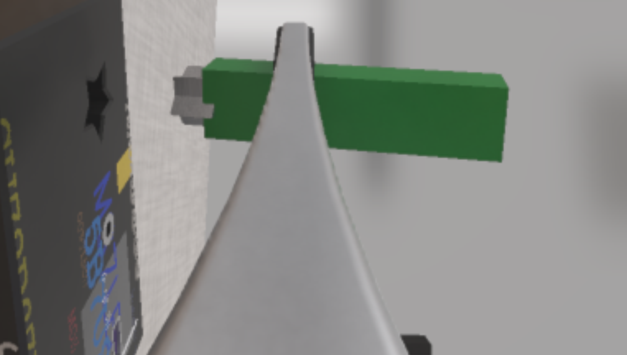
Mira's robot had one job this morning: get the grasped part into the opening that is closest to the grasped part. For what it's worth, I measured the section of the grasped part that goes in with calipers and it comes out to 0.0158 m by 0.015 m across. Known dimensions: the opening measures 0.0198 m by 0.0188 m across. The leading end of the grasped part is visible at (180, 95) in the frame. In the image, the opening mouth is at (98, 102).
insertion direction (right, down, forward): [-1.00, -0.01, 0.00]
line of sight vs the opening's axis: 70°
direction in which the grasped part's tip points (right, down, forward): [-0.99, -0.05, 0.16]
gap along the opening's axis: 22 mm
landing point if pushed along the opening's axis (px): (97, 94)
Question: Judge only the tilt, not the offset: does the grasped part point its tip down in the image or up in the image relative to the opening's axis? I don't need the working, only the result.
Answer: up
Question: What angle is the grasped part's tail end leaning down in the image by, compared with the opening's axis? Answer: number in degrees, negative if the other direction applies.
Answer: 3
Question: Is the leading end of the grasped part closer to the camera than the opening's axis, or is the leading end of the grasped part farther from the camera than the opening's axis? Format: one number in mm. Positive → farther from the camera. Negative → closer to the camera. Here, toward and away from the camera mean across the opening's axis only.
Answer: -1
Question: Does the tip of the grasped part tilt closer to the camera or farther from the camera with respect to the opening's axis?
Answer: farther
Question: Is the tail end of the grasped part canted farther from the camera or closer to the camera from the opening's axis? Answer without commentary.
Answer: closer
